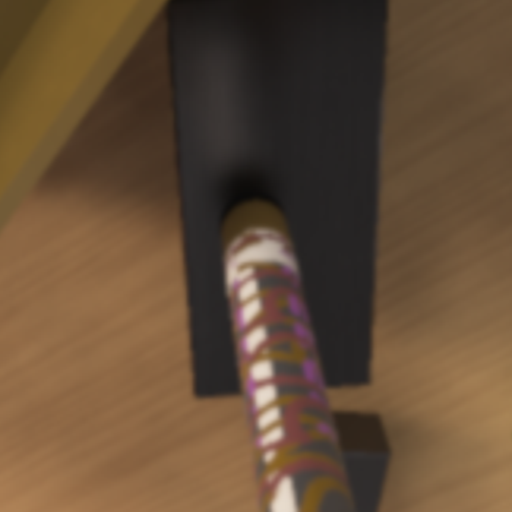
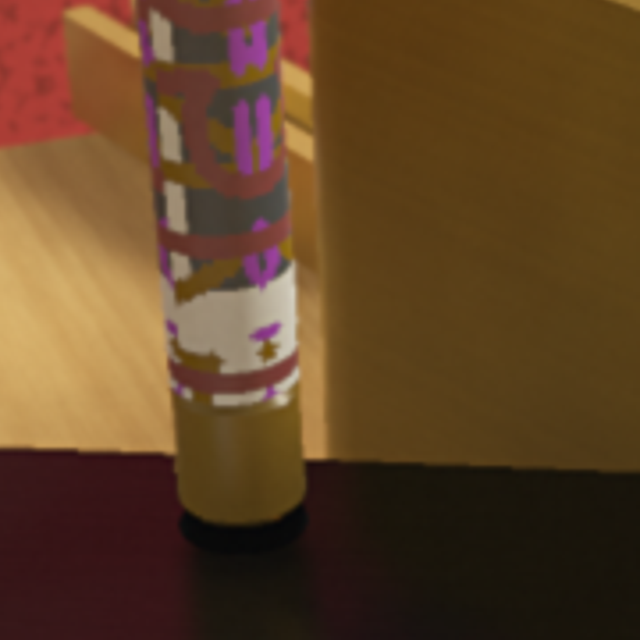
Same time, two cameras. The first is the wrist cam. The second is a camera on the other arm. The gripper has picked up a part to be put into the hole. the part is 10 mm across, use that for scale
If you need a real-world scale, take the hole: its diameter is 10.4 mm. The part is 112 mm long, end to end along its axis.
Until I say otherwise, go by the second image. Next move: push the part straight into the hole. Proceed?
Yes. It's lined up and straight, so slide it straight in.
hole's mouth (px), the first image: (252, 224)
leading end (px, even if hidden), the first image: (253, 229)
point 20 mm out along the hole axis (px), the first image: (264, 284)
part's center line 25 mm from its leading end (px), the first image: (268, 309)
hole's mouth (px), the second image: (243, 521)
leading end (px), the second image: (242, 501)
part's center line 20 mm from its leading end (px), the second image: (226, 267)
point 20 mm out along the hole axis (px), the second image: (229, 290)
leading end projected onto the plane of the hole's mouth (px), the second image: (244, 521)
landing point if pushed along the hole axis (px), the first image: (252, 224)

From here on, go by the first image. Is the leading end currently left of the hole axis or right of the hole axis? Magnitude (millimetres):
0.0 mm
